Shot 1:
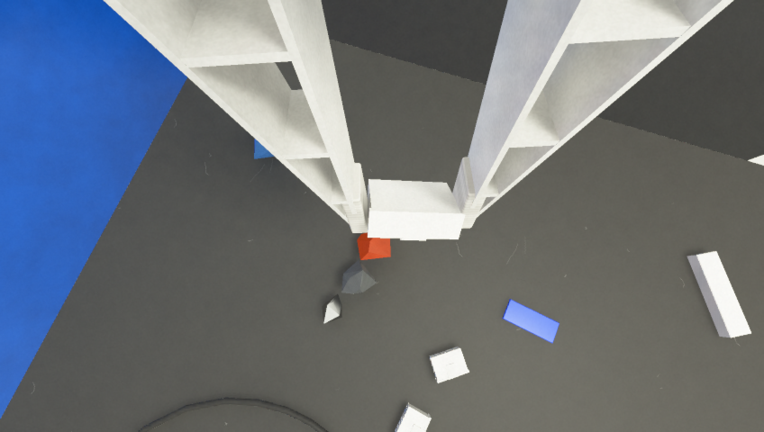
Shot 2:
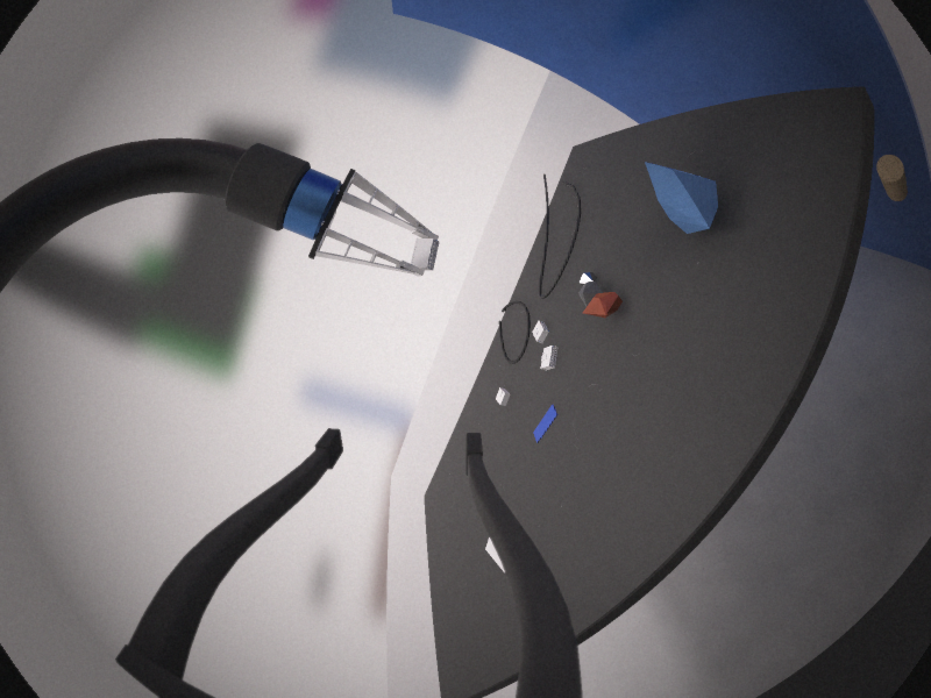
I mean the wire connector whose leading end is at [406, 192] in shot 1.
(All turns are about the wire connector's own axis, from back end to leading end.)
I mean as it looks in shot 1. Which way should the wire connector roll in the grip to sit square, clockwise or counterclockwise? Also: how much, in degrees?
9 degrees counterclockwise
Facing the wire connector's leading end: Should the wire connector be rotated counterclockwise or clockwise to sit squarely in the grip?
Clockwise
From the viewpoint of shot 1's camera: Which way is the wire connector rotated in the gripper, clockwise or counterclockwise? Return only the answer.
Clockwise
